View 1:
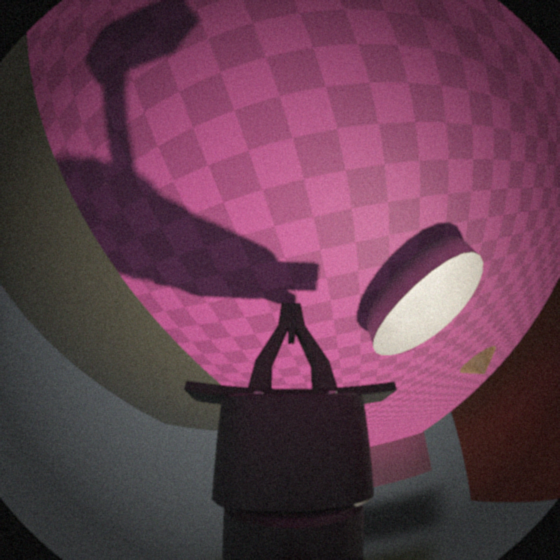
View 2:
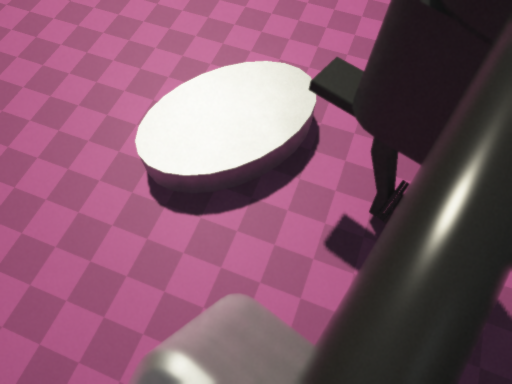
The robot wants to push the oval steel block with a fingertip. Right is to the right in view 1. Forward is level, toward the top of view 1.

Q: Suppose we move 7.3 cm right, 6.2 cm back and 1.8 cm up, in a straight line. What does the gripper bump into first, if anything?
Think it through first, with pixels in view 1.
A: Path of the gripper's tip: (290, 306) to (370, 367)
Height above the table: 0.5 cm to 2.3 cm
Nothing is in the way.
Answer: Nothing
